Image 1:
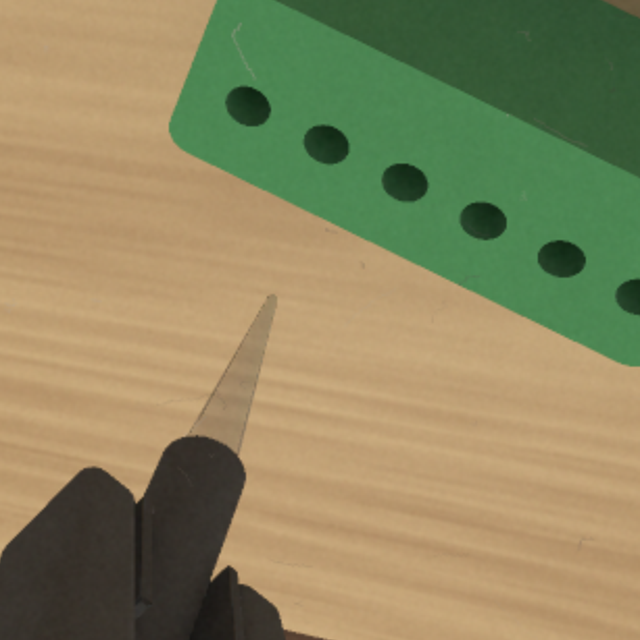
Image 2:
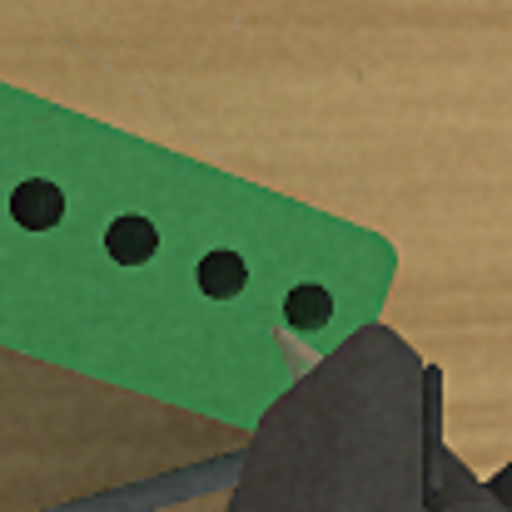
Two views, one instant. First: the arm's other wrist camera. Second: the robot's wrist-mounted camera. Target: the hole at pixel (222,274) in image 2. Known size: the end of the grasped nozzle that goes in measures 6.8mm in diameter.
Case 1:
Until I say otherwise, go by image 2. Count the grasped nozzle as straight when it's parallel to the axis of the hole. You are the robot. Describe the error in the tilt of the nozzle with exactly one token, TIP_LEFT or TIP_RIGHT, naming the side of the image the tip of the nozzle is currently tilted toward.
TIP_RIGHT
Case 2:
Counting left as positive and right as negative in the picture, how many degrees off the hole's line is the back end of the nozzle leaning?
5°
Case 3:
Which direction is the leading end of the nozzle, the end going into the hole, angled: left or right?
right
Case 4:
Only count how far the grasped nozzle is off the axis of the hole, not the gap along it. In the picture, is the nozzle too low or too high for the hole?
It's too low in the picture.
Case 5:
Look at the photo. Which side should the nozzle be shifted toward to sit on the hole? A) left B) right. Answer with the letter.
B
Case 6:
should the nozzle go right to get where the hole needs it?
yes
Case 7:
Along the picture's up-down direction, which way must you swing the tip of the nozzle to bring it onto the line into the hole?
Downward
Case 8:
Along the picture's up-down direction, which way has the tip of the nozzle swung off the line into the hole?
Upward
